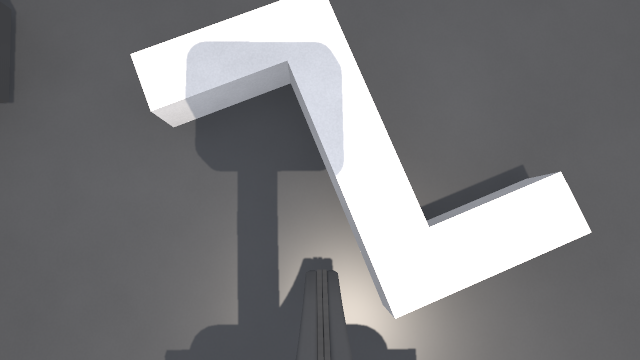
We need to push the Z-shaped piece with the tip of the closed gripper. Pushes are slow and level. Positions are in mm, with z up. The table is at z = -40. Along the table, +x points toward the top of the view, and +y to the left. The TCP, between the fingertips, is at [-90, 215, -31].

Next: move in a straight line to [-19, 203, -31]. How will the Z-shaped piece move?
It slides along with almost no turn.

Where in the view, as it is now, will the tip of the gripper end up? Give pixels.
[352, 94]

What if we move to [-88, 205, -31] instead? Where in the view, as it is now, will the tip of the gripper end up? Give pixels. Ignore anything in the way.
[347, 272]

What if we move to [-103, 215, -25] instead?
[322, 316]

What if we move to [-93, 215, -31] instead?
[320, 285]

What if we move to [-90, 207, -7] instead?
[349, 287]

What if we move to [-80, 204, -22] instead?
[352, 252]
